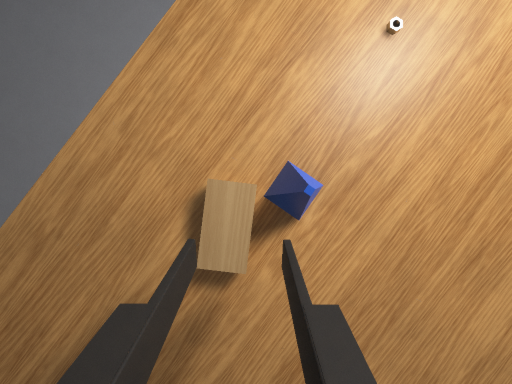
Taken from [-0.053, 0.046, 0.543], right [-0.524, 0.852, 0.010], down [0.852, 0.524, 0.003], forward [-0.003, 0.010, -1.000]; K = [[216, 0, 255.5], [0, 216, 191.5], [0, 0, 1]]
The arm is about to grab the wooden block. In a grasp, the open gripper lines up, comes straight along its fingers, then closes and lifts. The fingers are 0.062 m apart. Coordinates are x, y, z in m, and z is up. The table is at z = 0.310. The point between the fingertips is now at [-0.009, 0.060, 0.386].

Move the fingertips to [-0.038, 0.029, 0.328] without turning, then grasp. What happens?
It's held firmly, and lifts cleanly.

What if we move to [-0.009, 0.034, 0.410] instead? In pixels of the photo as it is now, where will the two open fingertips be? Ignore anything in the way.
[149, 240] and [250, 241]

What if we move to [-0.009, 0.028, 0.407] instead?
[144, 235] and [243, 236]
